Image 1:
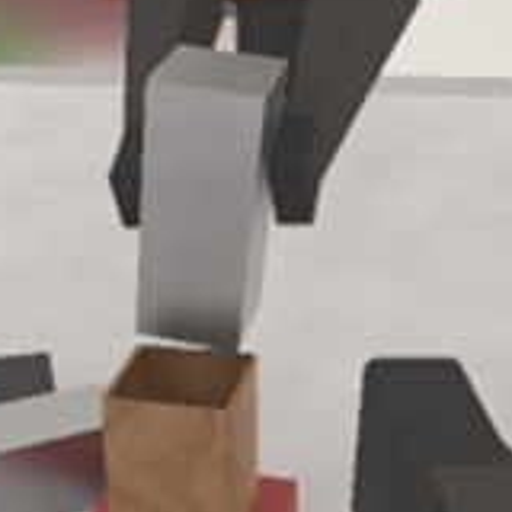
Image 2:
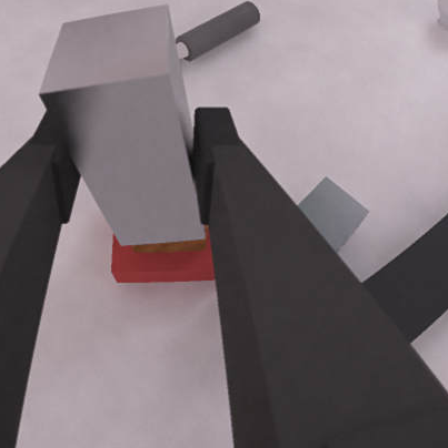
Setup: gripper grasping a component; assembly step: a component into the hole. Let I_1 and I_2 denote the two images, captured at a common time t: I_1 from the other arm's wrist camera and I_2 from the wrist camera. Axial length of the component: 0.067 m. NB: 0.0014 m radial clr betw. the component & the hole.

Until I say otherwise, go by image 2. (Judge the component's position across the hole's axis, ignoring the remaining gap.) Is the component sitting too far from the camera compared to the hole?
No
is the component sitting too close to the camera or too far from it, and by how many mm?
too close to the camera, 19.8 mm
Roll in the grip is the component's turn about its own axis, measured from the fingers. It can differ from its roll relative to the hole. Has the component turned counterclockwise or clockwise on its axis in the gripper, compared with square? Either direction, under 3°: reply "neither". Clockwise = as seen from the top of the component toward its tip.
neither
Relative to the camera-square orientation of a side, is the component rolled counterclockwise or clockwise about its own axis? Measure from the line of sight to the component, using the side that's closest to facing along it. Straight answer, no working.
clockwise
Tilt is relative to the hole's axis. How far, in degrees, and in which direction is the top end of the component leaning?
6.2° to the left
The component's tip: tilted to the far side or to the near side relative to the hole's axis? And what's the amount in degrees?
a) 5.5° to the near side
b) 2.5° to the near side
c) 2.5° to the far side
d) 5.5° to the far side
a
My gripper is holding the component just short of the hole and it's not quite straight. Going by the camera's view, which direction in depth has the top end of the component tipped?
Away from the camera
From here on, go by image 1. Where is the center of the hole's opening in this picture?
(181, 375)
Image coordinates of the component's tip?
(199, 318)
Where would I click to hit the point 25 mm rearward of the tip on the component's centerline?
(206, 232)
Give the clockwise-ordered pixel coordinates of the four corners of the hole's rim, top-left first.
(142, 345), (252, 355), (226, 409), (106, 397)
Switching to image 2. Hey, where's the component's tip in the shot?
(162, 207)
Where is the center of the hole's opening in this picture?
(162, 169)
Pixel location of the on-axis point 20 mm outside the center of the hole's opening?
(158, 137)
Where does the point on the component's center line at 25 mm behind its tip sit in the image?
(147, 161)
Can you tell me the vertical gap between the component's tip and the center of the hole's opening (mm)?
7.1
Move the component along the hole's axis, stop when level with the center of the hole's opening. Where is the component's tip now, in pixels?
(164, 216)
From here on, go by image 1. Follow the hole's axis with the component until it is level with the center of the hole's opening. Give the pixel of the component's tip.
(199, 342)
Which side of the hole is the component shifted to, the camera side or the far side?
The far side, 19.2 mm.
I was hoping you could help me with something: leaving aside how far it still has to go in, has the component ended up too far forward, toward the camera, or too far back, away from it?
back
